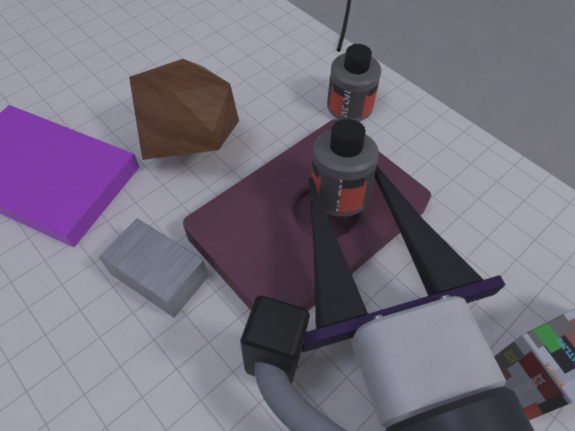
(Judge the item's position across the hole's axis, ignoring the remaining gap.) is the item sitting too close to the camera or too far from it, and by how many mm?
too far from the camera, 3.1 mm
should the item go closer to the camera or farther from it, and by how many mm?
closer to the camera, 3.1 mm
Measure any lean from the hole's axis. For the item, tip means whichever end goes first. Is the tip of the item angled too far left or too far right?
Too far right
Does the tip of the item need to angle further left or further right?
Further left
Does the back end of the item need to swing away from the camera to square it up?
No
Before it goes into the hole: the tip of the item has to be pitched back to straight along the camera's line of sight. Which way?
Away from the lens
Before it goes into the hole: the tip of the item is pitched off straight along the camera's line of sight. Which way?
Toward the lens
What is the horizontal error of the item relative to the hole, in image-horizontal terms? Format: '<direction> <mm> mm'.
right 7.0 mm
